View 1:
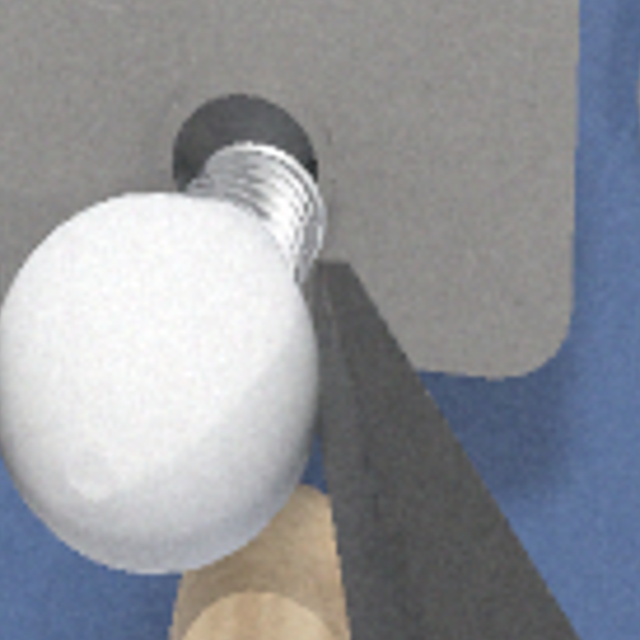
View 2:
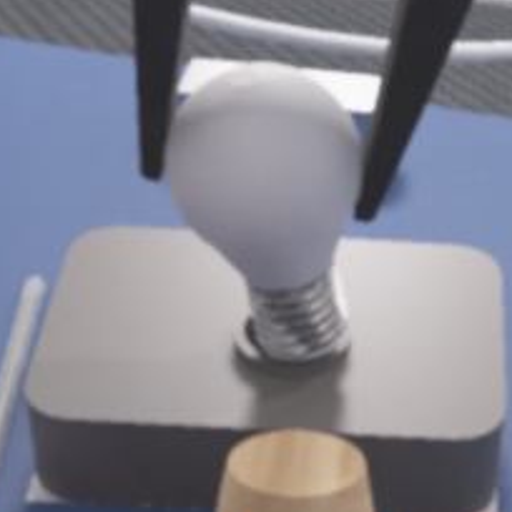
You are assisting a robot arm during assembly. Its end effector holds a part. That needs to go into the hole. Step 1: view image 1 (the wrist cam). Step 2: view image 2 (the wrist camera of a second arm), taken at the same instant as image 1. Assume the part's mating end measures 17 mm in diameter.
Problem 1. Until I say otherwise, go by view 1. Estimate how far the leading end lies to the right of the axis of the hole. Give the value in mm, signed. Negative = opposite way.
3.2
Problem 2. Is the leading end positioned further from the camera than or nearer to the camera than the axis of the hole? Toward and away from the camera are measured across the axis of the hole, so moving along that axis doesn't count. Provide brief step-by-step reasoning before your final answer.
View 1: leading end at (261,207), hole at (243,167)
View 2: leading end at (304,334), hole at (292,329)
Let g be the gap along the axis, d the offset away from view 1's camera, and s the offset to the right in view 1
s ≈ 3.2 mm
In view 1 it looks 3.8 mm out along the axis: 0.42 g + 0.91 d - 0.02 s = 3.8
In view 2 it looks -0.9 mm out along the axis: 0.78 g - 0.59 d - 0.18 s = -0.9
Solving: g = 2.1 mm, d = 3.3 mm
Answer: Further
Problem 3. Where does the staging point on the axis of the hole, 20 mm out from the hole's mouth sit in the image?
(222,245)
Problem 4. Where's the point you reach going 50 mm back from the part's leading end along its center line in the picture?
(104,451)
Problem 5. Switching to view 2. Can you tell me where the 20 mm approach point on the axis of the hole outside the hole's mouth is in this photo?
(292,240)
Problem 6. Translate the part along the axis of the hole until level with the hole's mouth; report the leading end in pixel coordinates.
(304,342)
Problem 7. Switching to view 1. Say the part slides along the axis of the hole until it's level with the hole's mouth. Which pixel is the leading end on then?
(263,200)
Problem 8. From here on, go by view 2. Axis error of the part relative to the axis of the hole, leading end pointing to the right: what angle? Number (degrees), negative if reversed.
11
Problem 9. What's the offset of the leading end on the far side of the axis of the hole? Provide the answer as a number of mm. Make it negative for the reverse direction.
-4.1
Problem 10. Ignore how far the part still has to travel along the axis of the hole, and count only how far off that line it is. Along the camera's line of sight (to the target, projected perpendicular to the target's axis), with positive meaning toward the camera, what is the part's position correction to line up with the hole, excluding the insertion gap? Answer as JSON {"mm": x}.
{"mm": -4.1}
